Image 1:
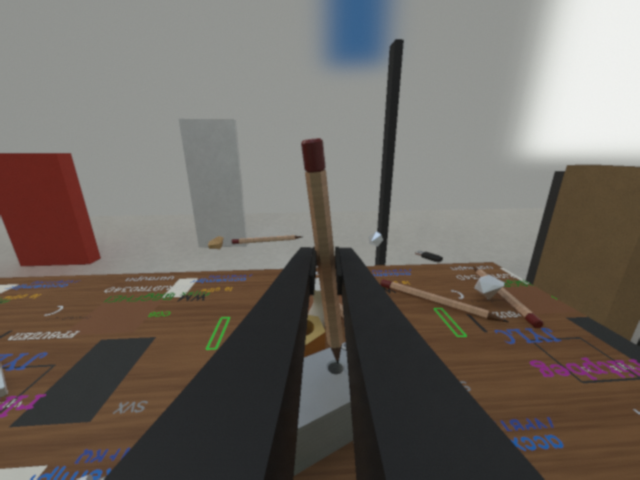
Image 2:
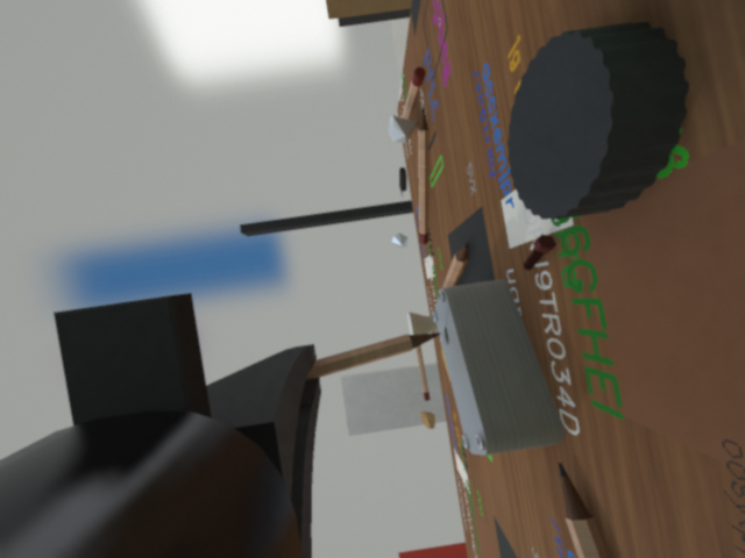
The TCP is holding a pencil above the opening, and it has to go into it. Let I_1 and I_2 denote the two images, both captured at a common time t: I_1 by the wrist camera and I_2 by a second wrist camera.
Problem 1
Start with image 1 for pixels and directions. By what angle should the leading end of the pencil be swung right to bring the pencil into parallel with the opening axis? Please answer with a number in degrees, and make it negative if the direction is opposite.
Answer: -6

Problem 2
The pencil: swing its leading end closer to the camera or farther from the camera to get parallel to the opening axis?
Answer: closer

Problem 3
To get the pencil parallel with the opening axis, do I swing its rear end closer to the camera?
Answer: no

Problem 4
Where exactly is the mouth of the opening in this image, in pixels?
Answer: [335, 366]

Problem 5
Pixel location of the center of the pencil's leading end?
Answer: [337, 363]

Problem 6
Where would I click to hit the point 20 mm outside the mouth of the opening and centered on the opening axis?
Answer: [336, 340]

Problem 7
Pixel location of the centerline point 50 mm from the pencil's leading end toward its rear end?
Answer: [330, 298]

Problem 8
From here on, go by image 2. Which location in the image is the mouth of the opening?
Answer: [445, 335]

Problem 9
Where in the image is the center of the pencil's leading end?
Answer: [440, 333]

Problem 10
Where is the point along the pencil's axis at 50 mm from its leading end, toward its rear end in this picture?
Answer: [353, 358]

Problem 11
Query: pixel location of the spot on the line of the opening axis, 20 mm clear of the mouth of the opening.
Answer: [410, 340]

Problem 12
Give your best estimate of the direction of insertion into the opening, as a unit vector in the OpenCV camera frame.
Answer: [0.99, -0.14, 0.01]

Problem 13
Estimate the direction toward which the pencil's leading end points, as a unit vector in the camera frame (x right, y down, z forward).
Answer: [0.96, -0.25, 0.11]

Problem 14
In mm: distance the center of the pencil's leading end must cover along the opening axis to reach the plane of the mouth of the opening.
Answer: 2.8 mm

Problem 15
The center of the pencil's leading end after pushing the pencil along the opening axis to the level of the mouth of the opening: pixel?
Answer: [445, 332]

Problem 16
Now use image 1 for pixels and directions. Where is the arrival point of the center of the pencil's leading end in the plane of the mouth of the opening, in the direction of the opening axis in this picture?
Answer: [337, 367]
